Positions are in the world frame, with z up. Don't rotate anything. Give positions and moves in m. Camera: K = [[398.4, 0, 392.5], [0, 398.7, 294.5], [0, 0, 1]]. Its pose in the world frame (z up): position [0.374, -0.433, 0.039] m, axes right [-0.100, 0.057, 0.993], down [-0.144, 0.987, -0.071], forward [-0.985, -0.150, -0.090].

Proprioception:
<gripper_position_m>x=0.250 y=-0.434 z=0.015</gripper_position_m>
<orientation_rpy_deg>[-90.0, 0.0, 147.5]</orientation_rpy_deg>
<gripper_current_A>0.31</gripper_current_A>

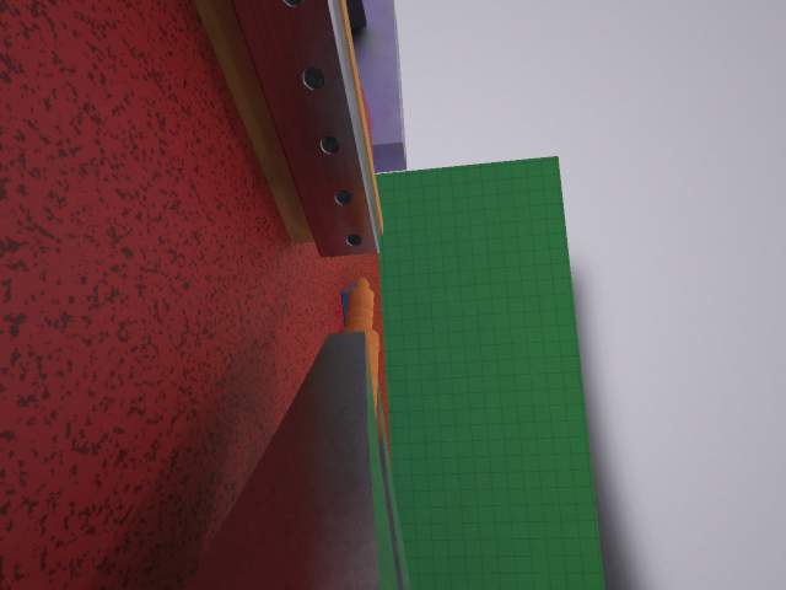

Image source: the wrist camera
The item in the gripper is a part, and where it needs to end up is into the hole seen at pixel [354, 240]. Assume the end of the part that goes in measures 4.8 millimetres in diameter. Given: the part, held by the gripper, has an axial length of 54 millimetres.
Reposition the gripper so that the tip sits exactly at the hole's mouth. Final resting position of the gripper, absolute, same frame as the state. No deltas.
x=0.249 y=-0.450 z=0.012

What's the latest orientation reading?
[-90.0, 0.0, 147.5]
